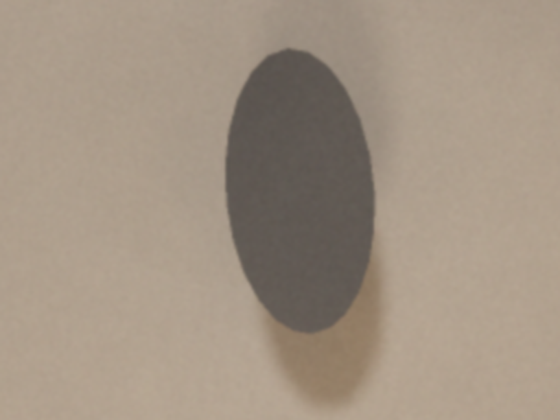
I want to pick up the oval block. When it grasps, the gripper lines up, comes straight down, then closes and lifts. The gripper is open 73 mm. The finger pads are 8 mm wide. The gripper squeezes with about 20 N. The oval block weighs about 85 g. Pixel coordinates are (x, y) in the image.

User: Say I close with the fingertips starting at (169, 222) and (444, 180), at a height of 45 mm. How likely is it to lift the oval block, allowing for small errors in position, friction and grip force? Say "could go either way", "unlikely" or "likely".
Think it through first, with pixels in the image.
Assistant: Way in: clear.
Between the pads: nothing. They close 3 mm short of it.
Answer: unlikely
